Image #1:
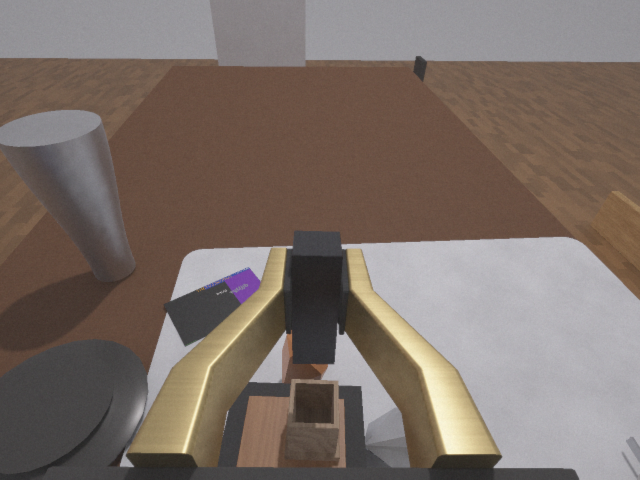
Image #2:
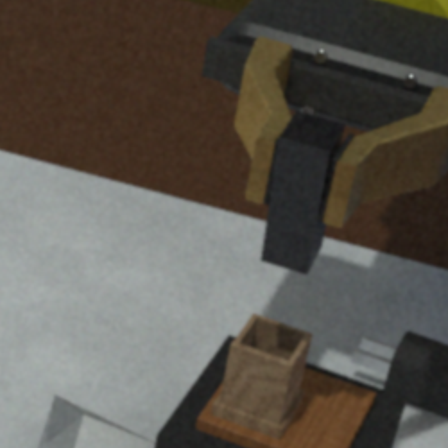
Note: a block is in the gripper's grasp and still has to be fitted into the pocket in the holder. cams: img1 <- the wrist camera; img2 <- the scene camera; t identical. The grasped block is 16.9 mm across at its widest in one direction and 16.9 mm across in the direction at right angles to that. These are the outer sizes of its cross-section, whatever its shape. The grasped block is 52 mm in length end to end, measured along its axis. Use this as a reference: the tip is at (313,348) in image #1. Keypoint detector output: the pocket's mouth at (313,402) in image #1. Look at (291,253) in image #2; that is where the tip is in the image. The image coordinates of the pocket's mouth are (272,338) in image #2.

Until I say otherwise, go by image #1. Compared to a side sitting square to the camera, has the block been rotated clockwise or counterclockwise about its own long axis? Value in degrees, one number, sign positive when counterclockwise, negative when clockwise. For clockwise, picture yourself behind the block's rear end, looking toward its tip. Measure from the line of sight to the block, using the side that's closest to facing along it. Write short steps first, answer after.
Across its tip, its midline runs from (293,348) to (333,348)
Square to the camera, that would run from (293,347) to (333,349)
So it's rolled about 1° counterclockwise
=> 1
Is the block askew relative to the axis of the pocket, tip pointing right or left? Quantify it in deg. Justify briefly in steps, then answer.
Tip at (313,348)
50 mm back along its center line: (317,247)
If it were straight, that would be at (315,261)
The difference has a component of 1.1 px right
At about 2.91 px/mm, that's 1.1 / 2.91 = 0.4 mm
Its rear end leans asin(0.4 / 50) = 0° that way
=> 0°
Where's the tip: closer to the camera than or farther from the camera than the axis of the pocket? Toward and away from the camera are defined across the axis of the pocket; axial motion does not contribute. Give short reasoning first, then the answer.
Image #1: tip at (313,348), pocket at (313,402)
Image #2: tip at (291,253), pocket at (272,338)
Let g be the gap along the axis, d the offset away from image #1's camera, and s the offset to the right in image #1
s ≈ -0.8 mm
In image #1 it looks 20.7 mm out along the axis: 0.44 g + 0.9 d = 20.7
In image #2 it looks 30.1 mm out along the axis: 0.82 g - 0.55 d + 0.11 s = 30.1
Solving: g = 39.3 mm, d = 3.8 mm
=> Farther
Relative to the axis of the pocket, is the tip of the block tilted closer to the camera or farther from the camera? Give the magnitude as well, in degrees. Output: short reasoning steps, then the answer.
Tip at (313,348)
50 mm back along its center line: (317,247)
If it were straight, that would be at (315,261)
The difference has a component of 15.9 px farther from the camera
At about 1.94 px/mm, that's 15.9 / 1.94 = 8.2 mm
Its rear end leans asin(8.2 / 50) = 9° that way, so its tip points closer to the camera
=> Closer, 9°
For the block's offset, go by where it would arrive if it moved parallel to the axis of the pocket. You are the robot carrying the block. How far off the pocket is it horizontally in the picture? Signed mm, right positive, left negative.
-0.8 mm
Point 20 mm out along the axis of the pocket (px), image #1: (314,380)
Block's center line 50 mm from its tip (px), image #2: (311,135)
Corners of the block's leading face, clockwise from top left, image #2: (276,232), (322,246), (307,275), (260,261)
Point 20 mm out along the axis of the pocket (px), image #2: (282,293)
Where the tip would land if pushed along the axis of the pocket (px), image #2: (271,344)
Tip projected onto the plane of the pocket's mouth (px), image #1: (312,394)
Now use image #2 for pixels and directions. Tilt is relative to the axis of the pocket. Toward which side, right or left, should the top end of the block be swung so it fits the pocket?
right
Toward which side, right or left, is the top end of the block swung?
left
